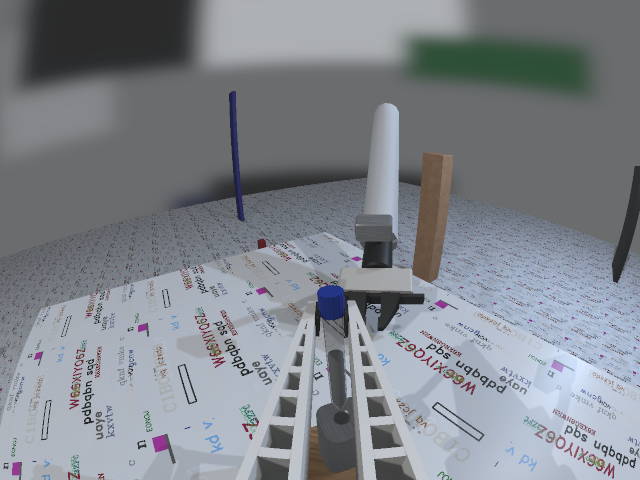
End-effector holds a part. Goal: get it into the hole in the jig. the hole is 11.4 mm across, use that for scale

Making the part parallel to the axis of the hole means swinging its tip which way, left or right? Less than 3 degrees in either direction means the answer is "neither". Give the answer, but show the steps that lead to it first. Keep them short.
Tip at [339, 408]
50 mm back along its center line: [335, 356]
If it were straight, that would be at [341, 361]
The difference has a component of 6.0 px left
At about 1.76 px/mm, that's 6.0 / 1.76 = 3.4 mm
Its back end leans asin(3.4 / 50) = 4° that way, so its tip points right
Answer: Left

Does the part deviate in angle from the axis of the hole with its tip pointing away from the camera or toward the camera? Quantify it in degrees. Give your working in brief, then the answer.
If it were straight, the part would be seen about 33° from end-on
It's seen about 38° from end-on
Its back end leans 38 - 33 = 5° away from the camera, so its tip points toward the camera
Answer: 5 degrees toward

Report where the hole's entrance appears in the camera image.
[341, 417]

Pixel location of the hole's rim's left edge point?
[333, 416]

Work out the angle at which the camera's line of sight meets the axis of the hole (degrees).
31

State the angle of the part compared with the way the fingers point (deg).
95

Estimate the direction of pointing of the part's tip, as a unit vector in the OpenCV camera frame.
[0.07, 0.95, 0.29]
